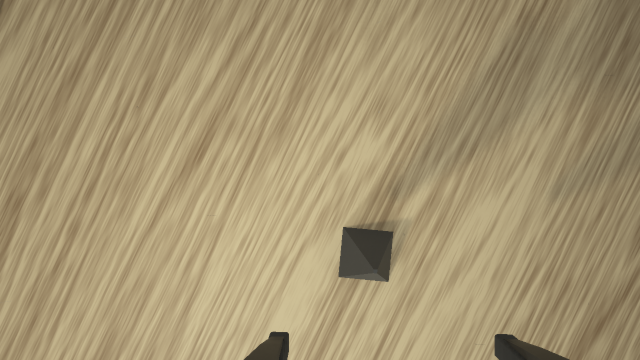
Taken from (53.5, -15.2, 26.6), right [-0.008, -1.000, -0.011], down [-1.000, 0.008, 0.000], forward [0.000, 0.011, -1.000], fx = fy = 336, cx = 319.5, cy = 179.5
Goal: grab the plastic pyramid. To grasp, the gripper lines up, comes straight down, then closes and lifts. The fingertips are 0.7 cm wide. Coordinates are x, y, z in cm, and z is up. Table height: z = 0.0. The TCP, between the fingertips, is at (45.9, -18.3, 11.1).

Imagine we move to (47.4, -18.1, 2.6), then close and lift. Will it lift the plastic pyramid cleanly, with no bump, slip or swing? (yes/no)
yes
